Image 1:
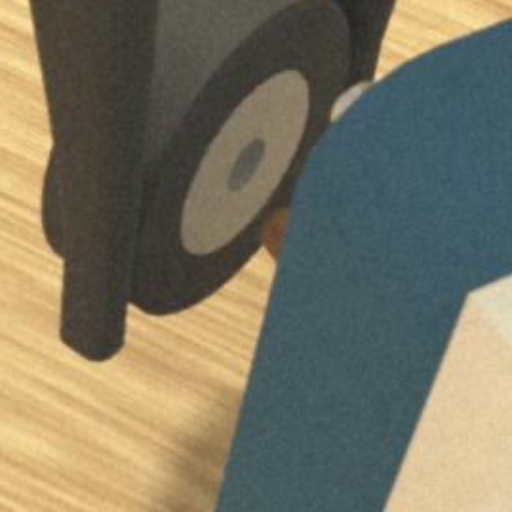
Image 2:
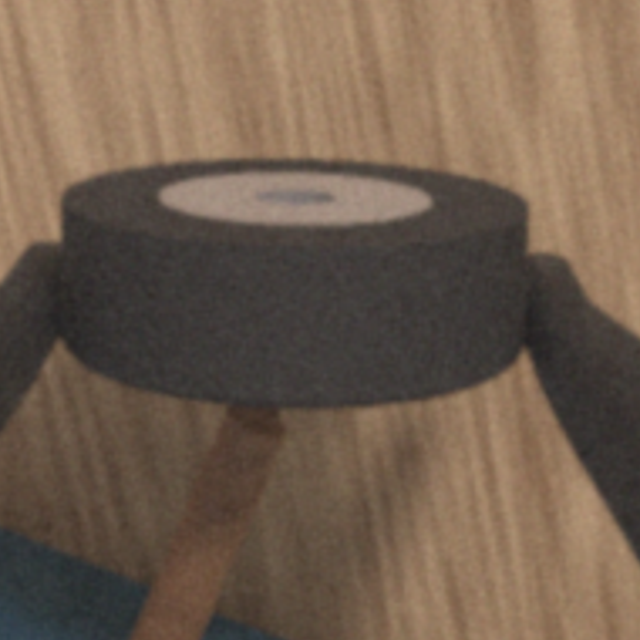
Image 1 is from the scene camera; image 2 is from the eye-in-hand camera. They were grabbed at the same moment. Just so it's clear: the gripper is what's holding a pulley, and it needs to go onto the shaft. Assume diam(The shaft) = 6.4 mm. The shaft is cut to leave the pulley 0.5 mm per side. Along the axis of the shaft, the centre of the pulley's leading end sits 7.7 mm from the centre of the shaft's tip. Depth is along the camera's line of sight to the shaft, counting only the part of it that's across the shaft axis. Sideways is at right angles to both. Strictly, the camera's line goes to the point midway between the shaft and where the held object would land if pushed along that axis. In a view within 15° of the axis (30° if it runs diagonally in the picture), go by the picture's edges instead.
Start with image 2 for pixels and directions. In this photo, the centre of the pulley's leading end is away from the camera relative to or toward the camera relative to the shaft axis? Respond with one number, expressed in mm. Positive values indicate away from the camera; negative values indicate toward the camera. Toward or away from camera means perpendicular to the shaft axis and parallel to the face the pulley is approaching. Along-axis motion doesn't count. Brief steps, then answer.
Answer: Image 2: leading end at (292, 343), shaft at (262, 406)
Image 1: leading end at (246, 165), shaft at (276, 218)
Let g be the gap along the axis, d the offset away from image 2's camera, and s the offset to the right in image 2
s ≈ 0.2 mm
In image 2 it looks 6.6 mm out along the axis: 0.93 g + 0.37 d = 6.6
In image 1 it looks 7.3 mm out along the axis: 0.88 g - 0.43 d - 0.21 s = 7.3
Solving: g = 7.7 mm, d = -1.4 mm
Answer: -1.4
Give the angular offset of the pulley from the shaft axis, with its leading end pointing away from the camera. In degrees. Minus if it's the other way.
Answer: -4
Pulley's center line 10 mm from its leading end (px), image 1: (182, 125)
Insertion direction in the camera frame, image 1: [0.48, 0.76, -0.44]
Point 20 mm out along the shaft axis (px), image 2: (339, 223)
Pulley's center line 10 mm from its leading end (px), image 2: (294, 240)
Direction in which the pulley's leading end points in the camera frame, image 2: [-0.02, 0.99, 0.17]
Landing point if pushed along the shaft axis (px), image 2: (262, 413)
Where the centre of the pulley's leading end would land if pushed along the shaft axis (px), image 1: (279, 210)
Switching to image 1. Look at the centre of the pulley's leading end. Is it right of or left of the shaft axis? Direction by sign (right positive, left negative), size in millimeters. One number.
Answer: 0.9
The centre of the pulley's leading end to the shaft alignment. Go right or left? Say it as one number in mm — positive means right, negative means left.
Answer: -0.9
